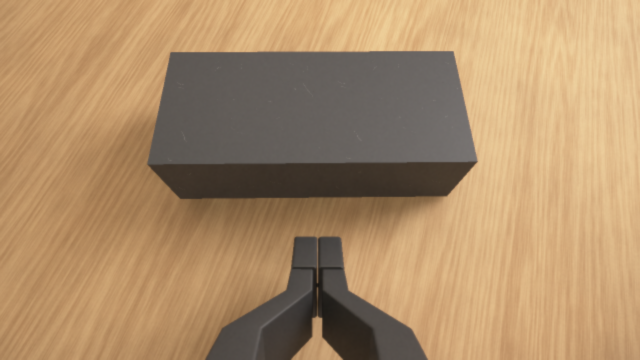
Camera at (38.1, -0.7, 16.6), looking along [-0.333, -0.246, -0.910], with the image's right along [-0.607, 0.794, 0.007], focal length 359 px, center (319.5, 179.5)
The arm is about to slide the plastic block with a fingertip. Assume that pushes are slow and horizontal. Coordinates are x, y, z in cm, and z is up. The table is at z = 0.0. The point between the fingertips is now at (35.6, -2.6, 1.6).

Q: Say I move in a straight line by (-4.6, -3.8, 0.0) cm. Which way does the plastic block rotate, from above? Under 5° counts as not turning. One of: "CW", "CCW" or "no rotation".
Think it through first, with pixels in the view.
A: The push goes from (317, 261) to (313, 137).
In the view, it goes mostly up.
The center of mass is at (313, 126).
The push's line passes through the center of mass.
Pushing up, through the center of mass, slides it with almost no turn.
Answer: no rotation

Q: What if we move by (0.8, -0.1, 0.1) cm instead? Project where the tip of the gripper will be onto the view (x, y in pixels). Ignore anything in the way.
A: (302, 275)
